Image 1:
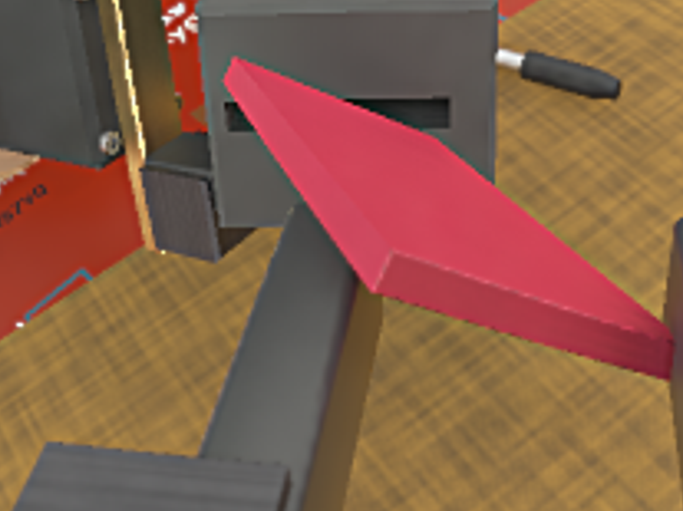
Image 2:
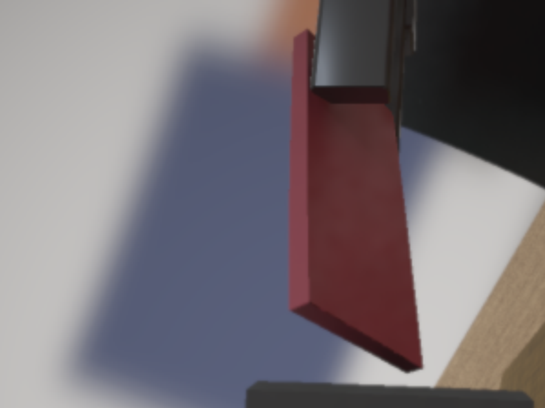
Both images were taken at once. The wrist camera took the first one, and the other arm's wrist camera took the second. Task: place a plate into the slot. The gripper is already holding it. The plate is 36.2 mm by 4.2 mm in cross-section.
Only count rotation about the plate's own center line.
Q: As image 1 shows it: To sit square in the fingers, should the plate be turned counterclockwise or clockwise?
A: Counterclockwise
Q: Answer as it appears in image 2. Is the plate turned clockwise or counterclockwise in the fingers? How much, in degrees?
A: 26.9 degrees counterclockwise
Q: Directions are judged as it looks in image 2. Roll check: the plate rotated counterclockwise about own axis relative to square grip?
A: Yes
